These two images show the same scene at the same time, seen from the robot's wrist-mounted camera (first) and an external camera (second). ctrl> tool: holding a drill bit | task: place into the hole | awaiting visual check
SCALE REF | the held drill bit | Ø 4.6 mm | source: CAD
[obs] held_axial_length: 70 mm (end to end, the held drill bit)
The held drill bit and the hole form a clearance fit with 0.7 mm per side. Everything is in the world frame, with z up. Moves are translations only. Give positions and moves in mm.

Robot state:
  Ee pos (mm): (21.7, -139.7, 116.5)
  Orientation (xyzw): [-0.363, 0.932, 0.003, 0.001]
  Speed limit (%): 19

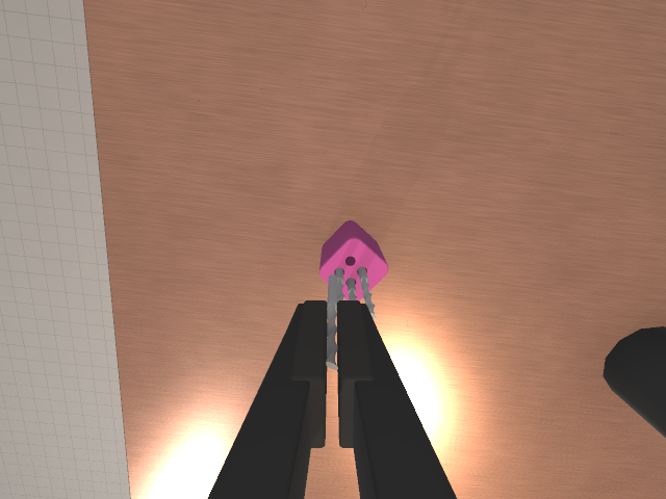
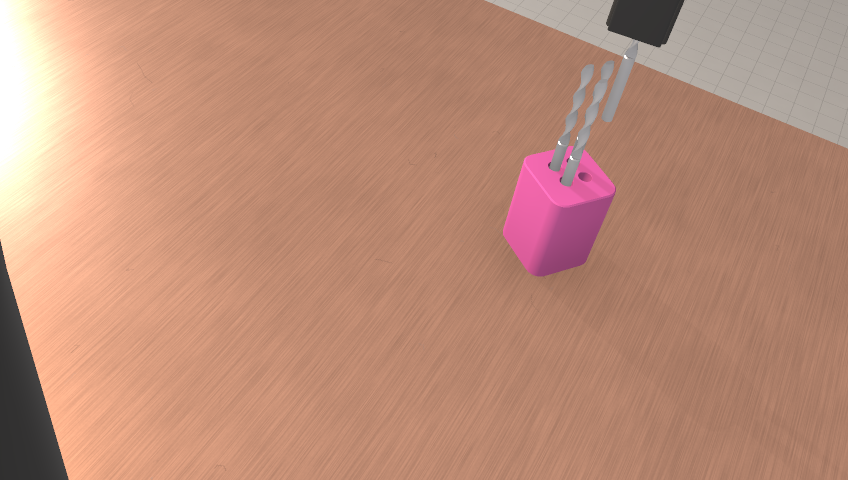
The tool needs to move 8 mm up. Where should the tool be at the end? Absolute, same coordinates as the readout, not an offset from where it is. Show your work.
Now at (21.7, -139.7, 116.5)
Move by (0.0, 0.0, 8.0)
x: 21.7 + 0.0 = 21.7
y: -139.7 + 0.0 = -139.7
z: 116.5 + 8.0 = 124.5
Answer: (21.7, -139.7, 124.5)
